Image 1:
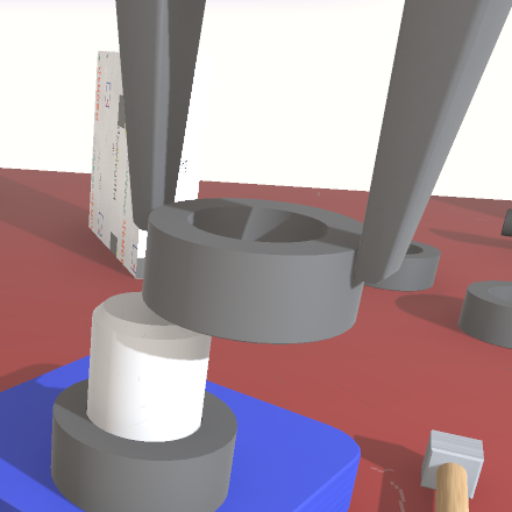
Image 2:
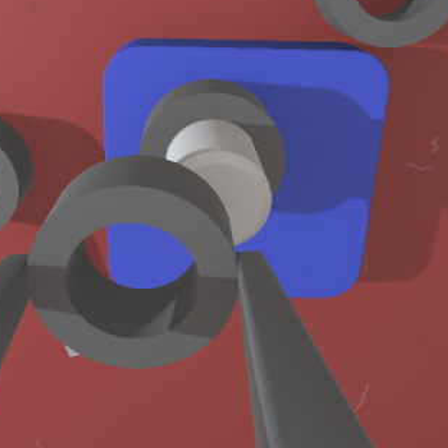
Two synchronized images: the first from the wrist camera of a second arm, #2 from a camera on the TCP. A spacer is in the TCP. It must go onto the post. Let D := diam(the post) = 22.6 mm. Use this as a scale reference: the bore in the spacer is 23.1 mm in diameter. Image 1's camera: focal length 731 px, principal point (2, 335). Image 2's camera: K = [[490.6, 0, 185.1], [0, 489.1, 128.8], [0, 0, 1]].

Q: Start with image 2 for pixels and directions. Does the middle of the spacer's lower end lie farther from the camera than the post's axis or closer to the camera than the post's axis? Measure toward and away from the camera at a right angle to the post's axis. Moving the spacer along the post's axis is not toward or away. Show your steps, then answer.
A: Image 2: leading end at (140, 239), post at (217, 206)
Image 1: leading end at (244, 302), post at (152, 307)
Let g be the gap along the axis, d the offset away from image 2's camera, and s the offset to the right in image 2
s ≈ -15.5 mm
In image 2 it looks 4.4 mm out along the axis: 0.47 g + 0.87 d + 0.14 s = 4.4
In image 1 it looks 2.2 mm out along the axis: 0.94 g + 0.28 d + 0.19 s = 2.2
Solving: g = 3.8 mm, d = 5.5 mm
=> farther

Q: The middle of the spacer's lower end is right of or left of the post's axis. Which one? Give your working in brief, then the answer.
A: Leading end at (140, 239), post at (217, 206)
Gap along the axis ≈ 3.7 mm
Pushed straight on, it lands at (142, 230)
Its miss has a component of 75.3 px left
Scale that way ≈ 4.86 px/mm
Offset = 75.3 / 4.86 = 15.5 mm
=> left

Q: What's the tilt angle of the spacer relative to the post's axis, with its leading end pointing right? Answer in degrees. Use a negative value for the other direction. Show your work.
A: Leading end at (140, 239)
10 mm back along its center line: (135, 267)
If it were straight, that would be at (136, 268)
The difference has a component of 1.2 px left
At about 5.54 px/mm, that's 1.2 / 5.54 = 0.2 mm
Its rear end leans asin(0.2 / 10) = 1° that way, so its leading end points right
=> 1

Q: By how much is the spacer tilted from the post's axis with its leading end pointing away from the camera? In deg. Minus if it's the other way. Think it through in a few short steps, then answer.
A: If it were straight, the spacer would be seen about 32° from end-on
It's seen about 31° from end-on
Its rear end leans 32 - 31 = 1° closer to the camera, so its leading end points farther from the camera
=> 1
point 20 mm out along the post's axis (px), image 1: (162, 203)
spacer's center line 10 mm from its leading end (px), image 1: (253, 248)
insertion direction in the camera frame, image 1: [-0.01, 0.93, 0.38]
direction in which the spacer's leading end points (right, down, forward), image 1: [-0.01, 0.91, 0.41]
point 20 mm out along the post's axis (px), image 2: (226, 262)
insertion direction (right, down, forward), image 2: [-0.01, -0.32, 0.95]
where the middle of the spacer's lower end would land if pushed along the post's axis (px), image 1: (242, 321)
